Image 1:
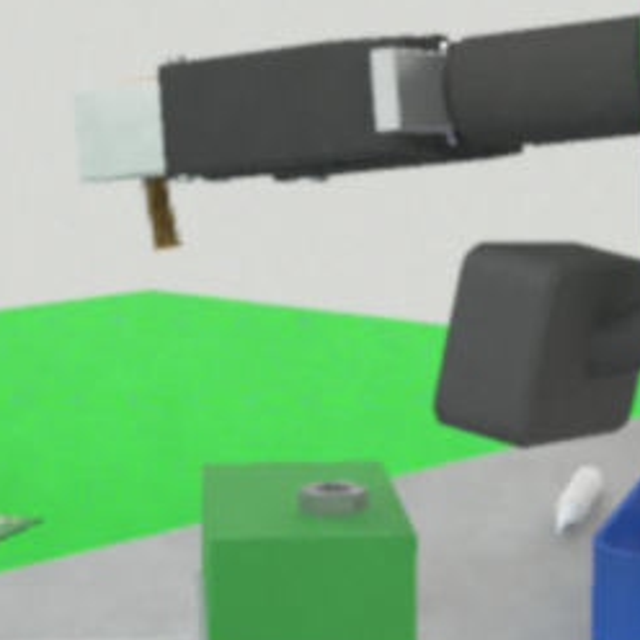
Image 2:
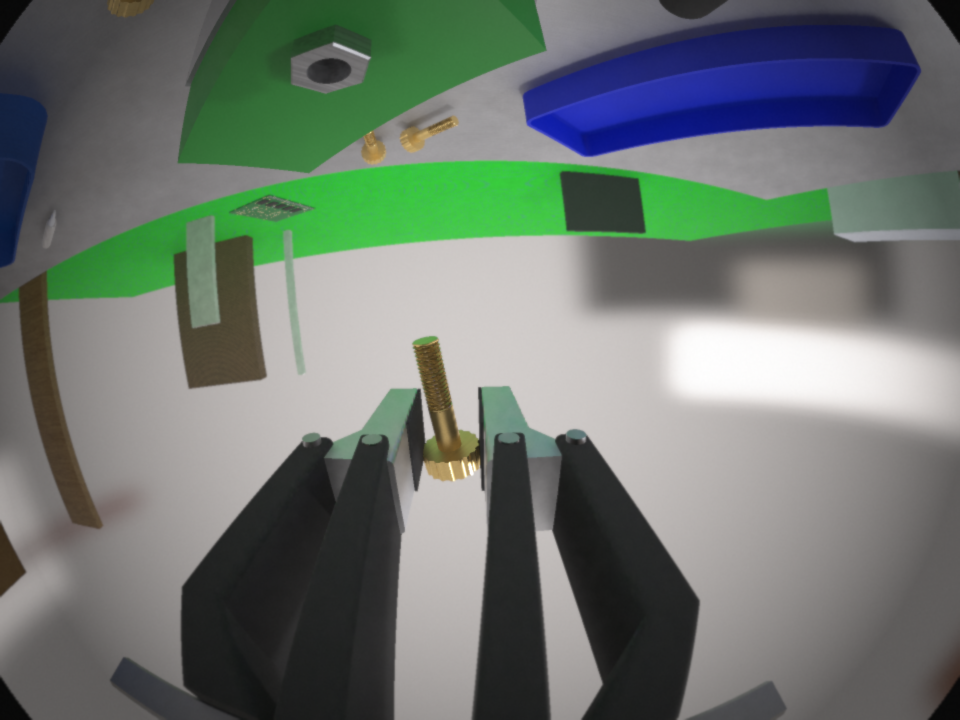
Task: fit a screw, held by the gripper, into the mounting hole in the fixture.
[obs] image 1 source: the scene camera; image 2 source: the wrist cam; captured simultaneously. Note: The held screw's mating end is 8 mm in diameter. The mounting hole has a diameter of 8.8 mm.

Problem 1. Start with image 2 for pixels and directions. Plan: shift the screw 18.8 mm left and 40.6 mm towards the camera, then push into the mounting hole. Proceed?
No. Tilt the screw's rear end 7° left and 9° towards the camera, pivoting on its leading end. Then make that move, and guide it straight in.
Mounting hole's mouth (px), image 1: [332, 487]
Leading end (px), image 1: [167, 248]
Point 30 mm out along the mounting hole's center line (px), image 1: [333, 368]
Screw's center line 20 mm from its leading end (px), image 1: [152, 170]
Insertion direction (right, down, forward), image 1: [-0.01, 1.00, 0.08]
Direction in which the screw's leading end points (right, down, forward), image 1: [0.19, 0.98, 0.06]
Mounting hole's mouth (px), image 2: [328, 71]
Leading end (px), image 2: [425, 340]
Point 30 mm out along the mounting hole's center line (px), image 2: [325, 211]
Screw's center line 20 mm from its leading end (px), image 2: [439, 402]
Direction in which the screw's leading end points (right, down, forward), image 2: [-0.16, -0.92, -0.34]
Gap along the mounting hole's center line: 58.0 mm
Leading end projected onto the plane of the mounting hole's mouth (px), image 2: [409, 147]
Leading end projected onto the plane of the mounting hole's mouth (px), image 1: [167, 475]

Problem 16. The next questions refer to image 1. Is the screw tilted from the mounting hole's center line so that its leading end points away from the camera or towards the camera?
Towards
